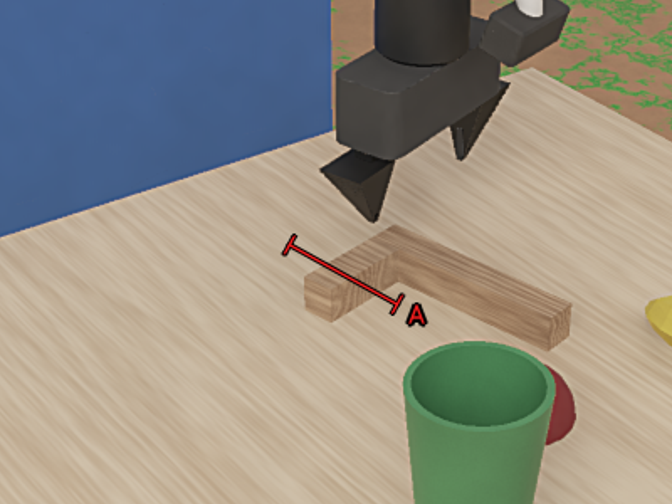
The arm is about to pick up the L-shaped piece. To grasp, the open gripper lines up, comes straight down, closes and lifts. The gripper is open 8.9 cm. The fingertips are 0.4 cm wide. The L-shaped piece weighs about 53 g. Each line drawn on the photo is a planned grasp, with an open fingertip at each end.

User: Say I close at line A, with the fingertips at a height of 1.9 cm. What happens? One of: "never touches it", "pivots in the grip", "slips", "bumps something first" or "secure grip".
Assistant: secure grip
